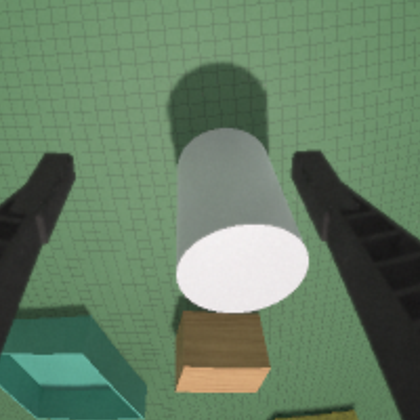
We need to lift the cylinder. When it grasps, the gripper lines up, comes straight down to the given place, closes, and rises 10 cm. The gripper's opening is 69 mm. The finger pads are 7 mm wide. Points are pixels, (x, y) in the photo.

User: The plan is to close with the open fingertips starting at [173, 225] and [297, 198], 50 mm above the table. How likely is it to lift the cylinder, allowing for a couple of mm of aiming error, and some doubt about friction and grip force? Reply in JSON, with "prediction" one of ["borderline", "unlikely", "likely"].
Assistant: {"prediction": "likely"}
